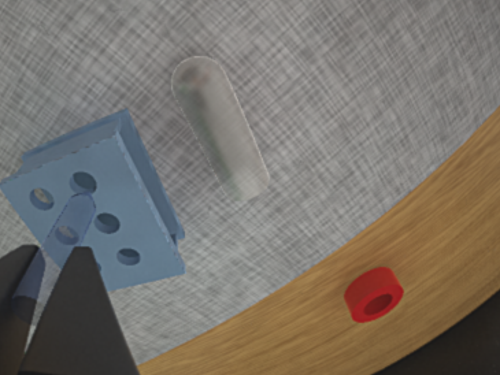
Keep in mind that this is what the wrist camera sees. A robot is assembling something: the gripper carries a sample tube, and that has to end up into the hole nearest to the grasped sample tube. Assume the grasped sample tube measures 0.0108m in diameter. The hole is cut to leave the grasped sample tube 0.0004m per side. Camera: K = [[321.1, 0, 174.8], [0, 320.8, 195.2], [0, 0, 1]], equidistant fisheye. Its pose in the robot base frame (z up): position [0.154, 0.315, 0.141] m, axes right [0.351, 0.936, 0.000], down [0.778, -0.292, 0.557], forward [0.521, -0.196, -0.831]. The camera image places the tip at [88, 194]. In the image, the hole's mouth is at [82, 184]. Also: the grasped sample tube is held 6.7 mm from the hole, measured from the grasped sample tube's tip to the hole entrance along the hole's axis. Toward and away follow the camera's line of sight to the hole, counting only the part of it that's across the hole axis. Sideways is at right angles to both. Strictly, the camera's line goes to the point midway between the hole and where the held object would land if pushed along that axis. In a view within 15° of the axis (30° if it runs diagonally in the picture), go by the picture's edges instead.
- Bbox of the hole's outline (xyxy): [69, 171, 96, 196]
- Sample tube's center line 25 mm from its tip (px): [69, 230]
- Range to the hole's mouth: 13.2 cm
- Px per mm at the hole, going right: 2.4
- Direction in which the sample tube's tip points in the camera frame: [0.01, -0.46, 0.89]
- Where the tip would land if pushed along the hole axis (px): [91, 185]
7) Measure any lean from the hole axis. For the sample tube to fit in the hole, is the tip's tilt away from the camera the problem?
Yes
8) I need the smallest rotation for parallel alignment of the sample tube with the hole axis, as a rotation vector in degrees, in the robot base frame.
[1, 6, 0]
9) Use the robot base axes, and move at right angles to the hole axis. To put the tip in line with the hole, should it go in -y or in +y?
-y
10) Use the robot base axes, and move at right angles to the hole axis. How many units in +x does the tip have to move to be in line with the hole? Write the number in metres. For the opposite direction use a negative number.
-0.002
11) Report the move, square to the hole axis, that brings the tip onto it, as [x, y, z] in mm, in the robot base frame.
[-1.9, -3.2, 0.0]
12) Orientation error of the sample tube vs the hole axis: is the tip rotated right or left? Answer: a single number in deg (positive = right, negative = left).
4
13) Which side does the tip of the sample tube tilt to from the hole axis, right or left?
Right
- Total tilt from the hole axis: 6 degrees
